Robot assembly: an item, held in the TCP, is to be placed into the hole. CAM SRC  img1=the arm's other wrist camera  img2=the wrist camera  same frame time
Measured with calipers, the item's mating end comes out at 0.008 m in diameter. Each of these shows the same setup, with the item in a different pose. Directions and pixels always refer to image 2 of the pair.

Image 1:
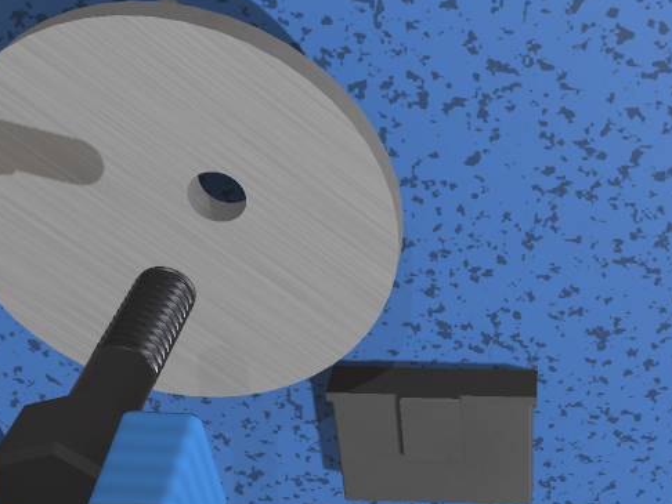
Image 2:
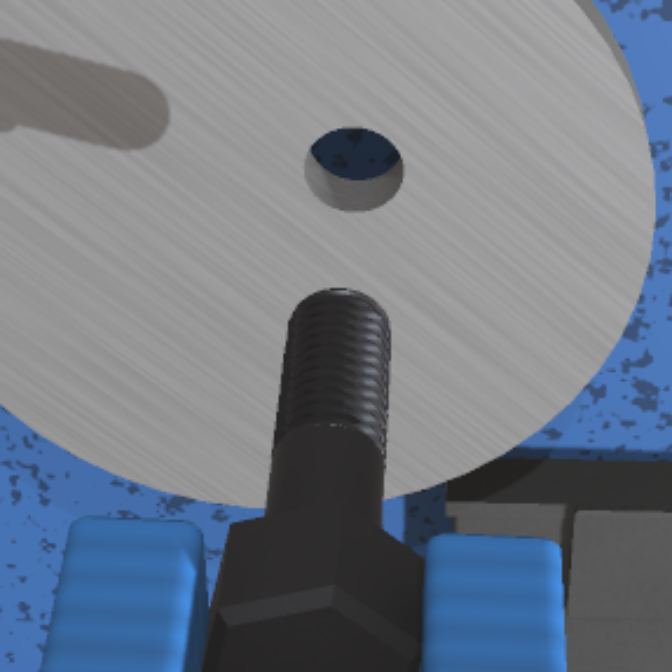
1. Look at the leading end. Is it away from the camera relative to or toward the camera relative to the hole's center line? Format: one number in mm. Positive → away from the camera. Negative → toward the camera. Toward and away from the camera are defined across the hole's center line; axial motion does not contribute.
0
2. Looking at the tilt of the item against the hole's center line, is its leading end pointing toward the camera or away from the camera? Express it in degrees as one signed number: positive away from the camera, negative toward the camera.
0
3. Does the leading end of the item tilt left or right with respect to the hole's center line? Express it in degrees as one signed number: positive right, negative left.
0
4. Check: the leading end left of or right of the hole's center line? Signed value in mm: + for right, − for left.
0
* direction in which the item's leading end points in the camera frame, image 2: [0.04, -0.52, 0.85]

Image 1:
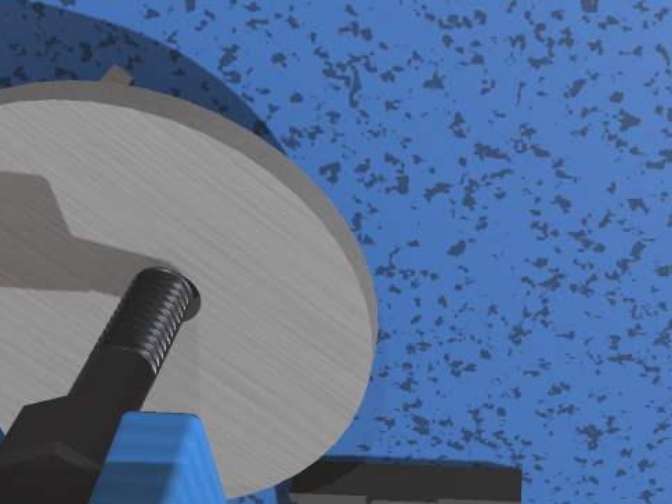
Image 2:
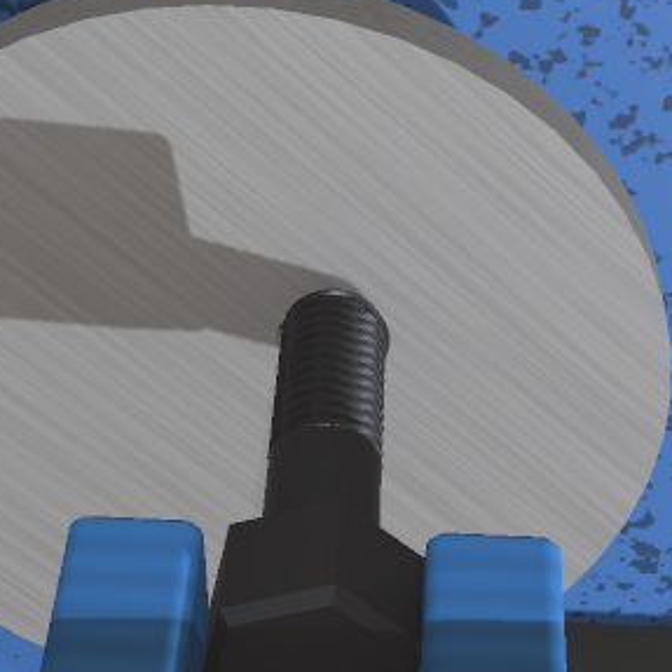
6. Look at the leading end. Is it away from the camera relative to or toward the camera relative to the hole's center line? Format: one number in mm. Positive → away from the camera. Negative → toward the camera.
-2
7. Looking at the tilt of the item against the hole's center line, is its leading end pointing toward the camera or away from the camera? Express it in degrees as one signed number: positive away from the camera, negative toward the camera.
0
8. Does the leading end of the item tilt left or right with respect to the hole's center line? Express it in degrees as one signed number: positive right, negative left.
0
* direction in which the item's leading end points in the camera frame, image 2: [0.02, -0.52, 0.86]

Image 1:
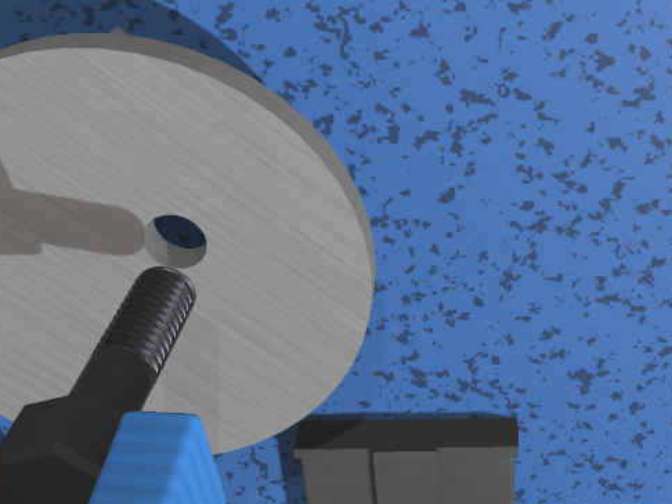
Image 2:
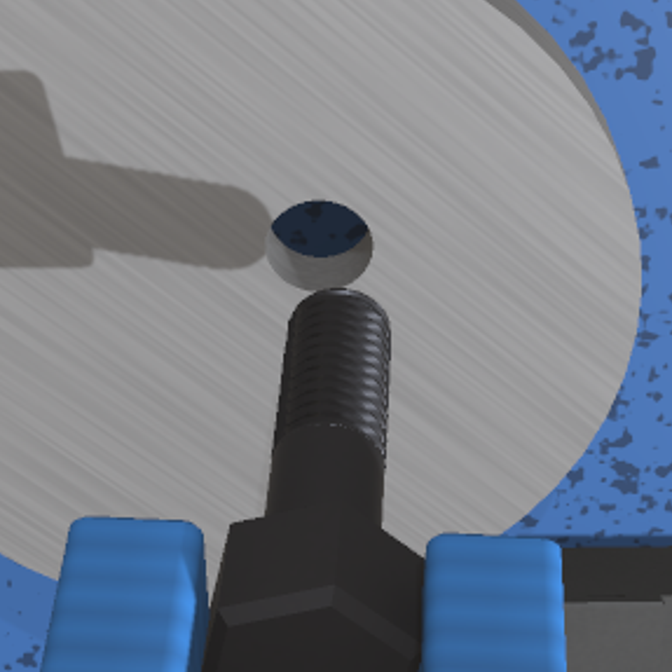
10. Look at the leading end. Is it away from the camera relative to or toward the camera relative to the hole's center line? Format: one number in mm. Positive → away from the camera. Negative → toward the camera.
1
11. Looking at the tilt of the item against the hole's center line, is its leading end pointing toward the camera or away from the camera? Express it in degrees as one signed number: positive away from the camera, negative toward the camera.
-3
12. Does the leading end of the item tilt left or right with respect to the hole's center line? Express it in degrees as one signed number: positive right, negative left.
3
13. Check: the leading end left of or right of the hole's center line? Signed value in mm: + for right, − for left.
2
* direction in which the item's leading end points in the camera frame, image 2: [0.04, -0.52, 0.85]

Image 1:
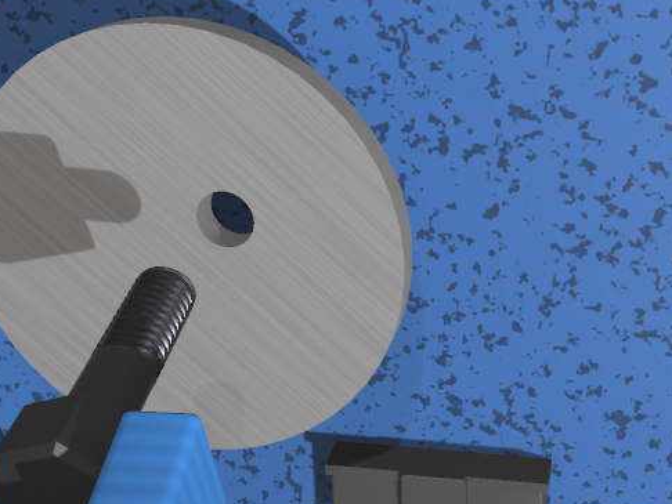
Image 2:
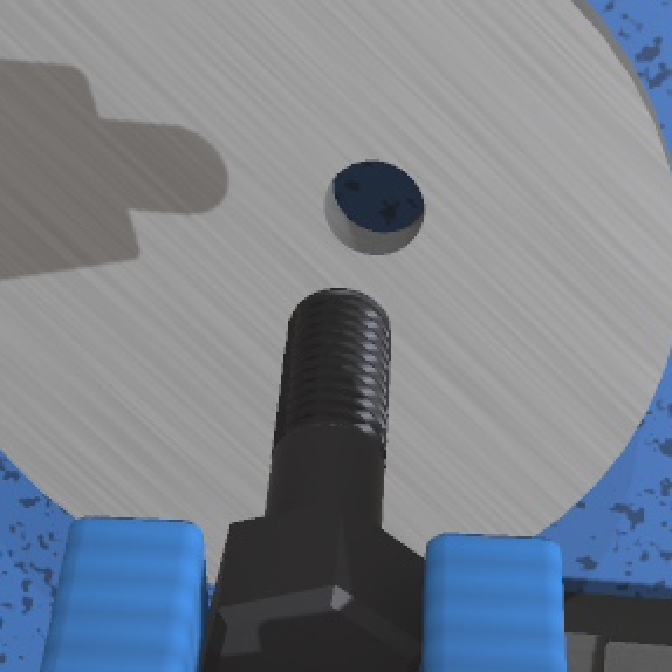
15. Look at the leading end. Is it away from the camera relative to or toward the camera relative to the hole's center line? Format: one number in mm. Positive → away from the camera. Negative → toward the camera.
2
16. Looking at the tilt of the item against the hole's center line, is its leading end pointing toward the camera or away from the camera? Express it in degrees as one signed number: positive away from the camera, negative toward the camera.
-10
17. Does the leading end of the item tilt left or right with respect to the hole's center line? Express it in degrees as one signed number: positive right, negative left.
-8
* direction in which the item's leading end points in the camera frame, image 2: [0.04, -0.52, 0.85]
